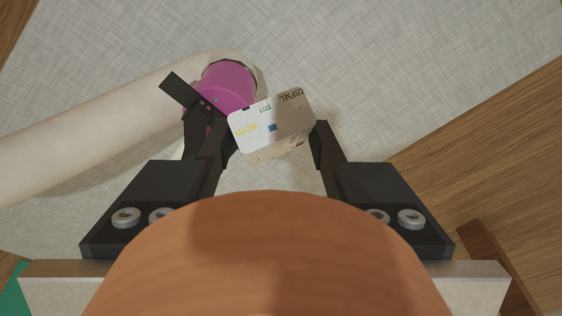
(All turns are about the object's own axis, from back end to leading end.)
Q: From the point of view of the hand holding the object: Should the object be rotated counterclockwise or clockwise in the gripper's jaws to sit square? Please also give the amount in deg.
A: Clockwise, 24 degrees
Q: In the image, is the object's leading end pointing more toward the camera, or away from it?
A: Away
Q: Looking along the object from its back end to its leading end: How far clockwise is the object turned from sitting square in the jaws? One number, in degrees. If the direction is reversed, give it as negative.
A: -24
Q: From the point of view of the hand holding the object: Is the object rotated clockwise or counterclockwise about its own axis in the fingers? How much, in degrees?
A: Counterclockwise, 24 degrees
